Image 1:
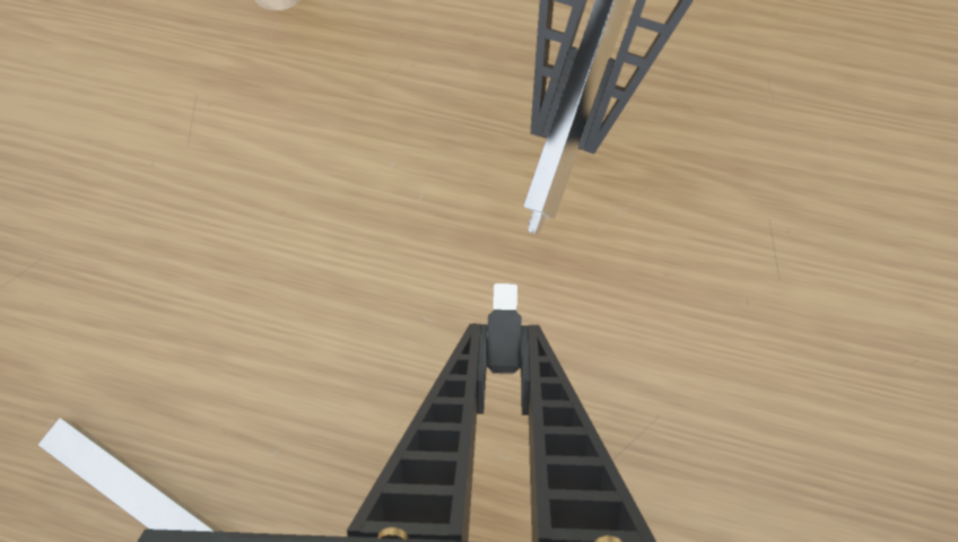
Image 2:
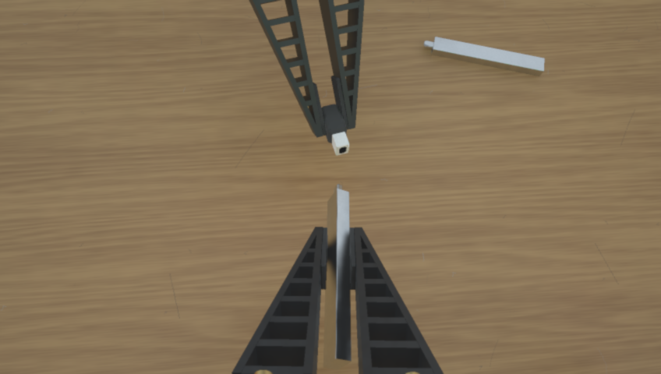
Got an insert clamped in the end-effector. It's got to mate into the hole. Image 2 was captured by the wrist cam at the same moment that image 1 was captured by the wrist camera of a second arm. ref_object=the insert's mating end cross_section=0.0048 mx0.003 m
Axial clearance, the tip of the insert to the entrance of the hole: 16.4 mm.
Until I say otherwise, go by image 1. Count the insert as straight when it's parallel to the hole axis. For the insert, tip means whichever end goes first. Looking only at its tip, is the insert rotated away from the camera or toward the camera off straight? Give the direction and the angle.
Away from the camera, 12.8°
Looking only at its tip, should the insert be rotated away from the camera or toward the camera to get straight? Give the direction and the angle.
Toward the camera, 12.8°
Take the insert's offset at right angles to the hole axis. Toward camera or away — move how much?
2 mm toward the camera.
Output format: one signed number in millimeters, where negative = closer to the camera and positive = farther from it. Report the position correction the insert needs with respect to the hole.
-2
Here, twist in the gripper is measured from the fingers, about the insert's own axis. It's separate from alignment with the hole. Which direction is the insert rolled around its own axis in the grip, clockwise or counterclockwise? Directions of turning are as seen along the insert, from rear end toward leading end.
clockwise
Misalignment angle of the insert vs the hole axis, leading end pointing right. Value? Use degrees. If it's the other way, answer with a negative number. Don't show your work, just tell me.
-17.5
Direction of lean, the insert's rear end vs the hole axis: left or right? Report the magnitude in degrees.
right, 17.5°
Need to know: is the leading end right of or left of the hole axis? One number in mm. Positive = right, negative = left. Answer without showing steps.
7
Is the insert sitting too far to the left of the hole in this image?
No
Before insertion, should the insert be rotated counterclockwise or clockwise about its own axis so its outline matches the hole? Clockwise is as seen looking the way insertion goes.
counterclockwise
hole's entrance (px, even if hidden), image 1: (505, 286)
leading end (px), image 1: (532, 232)
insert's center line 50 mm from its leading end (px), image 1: (589, 67)
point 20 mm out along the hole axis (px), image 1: (507, 218)
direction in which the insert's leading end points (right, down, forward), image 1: [-0.33, 0.95, 0.03]
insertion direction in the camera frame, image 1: [-0.04, 0.98, -0.21]
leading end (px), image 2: (338, 186)
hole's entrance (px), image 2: (342, 150)
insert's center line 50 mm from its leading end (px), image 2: (337, 289)
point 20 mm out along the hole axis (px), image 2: (356, 186)
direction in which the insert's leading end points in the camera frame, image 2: [0.02, -0.77, 0.64]
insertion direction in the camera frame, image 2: [-0.29, -0.86, 0.43]
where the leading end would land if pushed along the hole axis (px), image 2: (327, 156)
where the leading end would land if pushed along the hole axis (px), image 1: (531, 288)
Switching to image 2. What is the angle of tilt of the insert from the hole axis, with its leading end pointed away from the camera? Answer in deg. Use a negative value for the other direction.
16.2
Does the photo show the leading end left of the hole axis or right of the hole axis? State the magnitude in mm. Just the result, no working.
left, 8 mm
